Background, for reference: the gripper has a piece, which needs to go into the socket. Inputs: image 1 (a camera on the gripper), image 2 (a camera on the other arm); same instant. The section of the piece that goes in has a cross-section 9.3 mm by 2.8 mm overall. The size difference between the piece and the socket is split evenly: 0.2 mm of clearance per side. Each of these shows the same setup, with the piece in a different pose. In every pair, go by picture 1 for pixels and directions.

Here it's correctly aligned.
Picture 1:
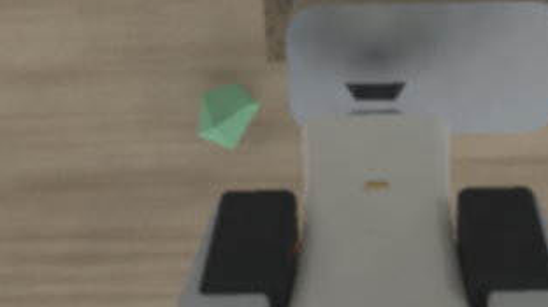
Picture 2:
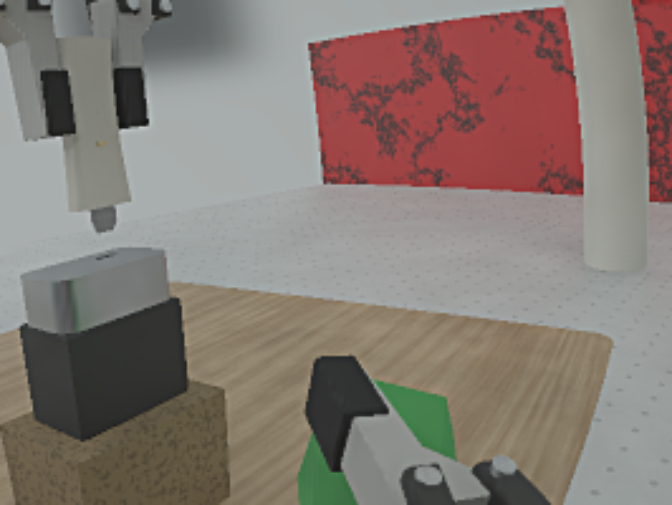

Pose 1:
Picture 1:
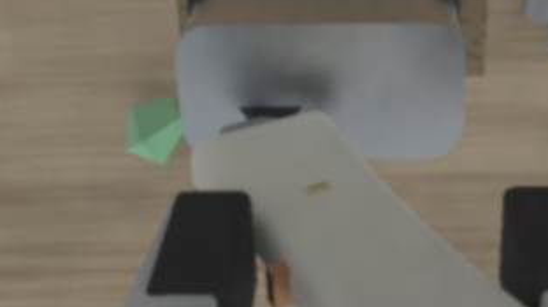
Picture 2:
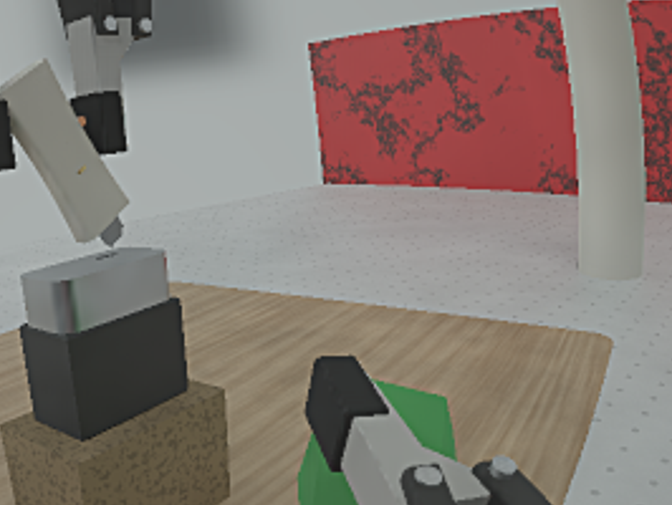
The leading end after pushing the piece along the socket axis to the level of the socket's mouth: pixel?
(245, 114)

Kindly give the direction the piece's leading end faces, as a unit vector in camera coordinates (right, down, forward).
[-0.46, -0.39, 0.80]

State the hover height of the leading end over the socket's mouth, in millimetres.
4

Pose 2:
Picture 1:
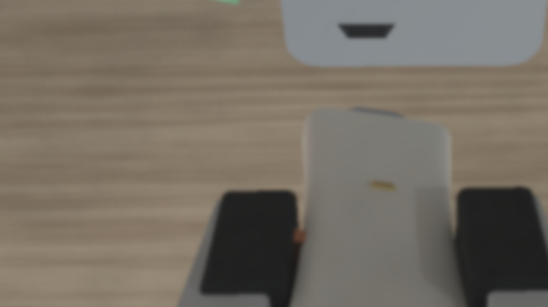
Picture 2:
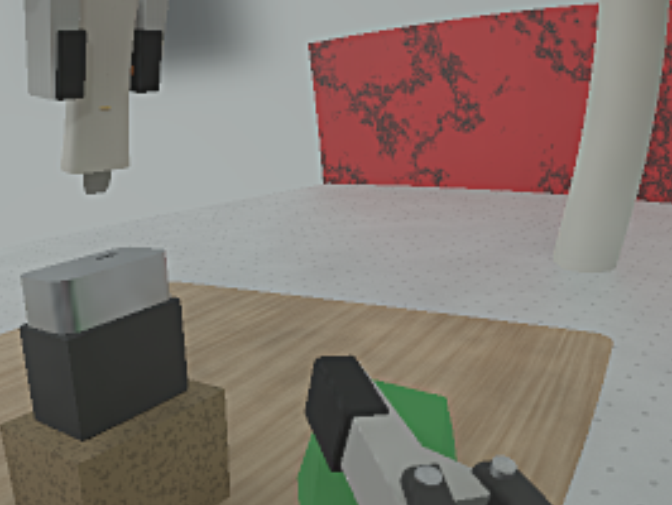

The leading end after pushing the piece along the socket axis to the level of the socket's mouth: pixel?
(376, 31)

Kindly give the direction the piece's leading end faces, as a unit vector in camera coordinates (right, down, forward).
[0.01, -0.44, 0.90]

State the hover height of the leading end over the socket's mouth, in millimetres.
20

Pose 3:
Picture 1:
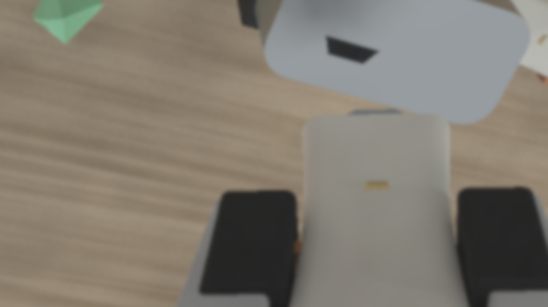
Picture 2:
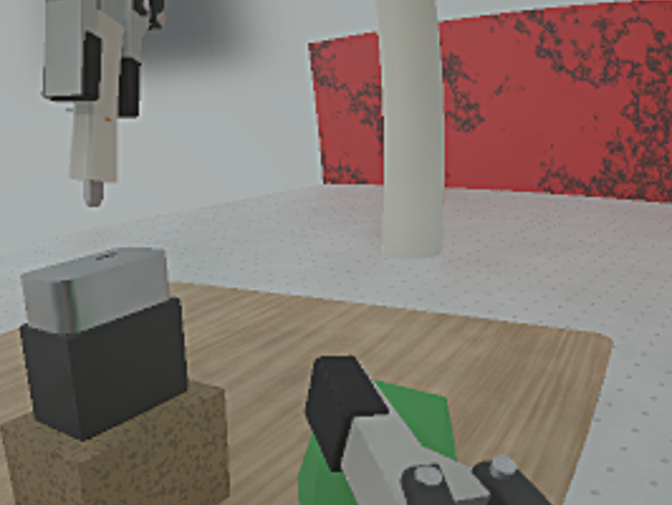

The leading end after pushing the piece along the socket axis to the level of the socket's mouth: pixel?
(356, 62)

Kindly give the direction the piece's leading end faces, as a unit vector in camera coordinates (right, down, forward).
[0.01, -0.44, 0.90]

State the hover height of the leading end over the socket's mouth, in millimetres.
16
